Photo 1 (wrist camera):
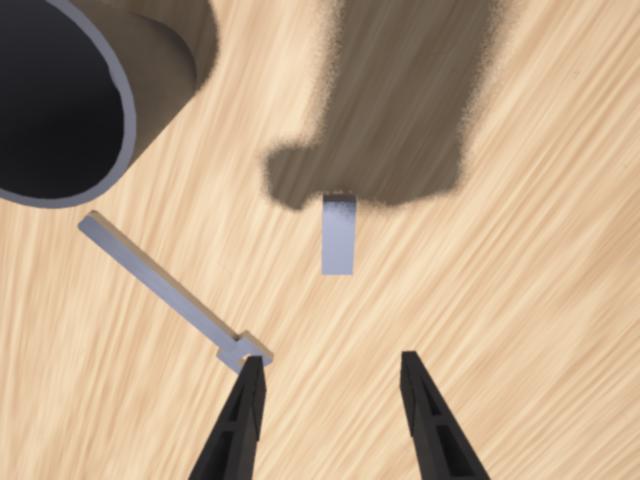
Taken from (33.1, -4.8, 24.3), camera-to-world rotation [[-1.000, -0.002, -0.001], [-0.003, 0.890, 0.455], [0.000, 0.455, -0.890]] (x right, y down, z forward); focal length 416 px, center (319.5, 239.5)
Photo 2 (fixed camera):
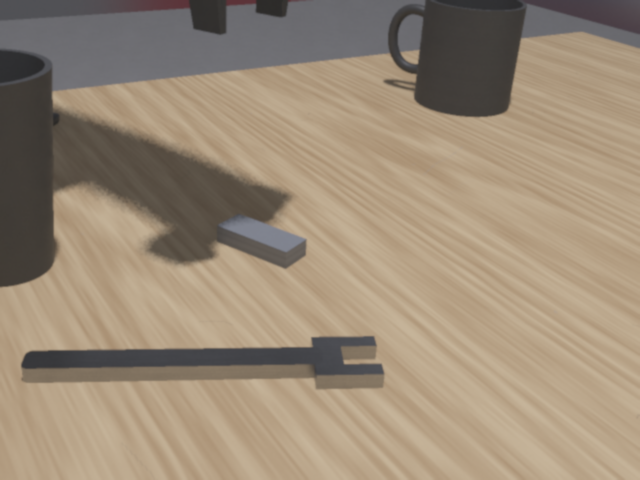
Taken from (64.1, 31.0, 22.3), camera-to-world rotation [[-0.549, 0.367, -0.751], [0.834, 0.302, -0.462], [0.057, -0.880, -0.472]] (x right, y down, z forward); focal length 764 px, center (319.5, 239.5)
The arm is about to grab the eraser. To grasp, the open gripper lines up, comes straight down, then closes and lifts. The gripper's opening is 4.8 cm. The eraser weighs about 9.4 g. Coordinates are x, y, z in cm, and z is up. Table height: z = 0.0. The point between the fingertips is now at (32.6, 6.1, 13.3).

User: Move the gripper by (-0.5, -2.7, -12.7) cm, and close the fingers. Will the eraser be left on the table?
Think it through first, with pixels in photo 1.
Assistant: Open fingertips: (295, 182) and (375, 179)
Their height above the table: 0.6 cm
Way in: clear.
Between the pads: nothing. They close 0.3 cm to the side of it.
Answer: Yes.
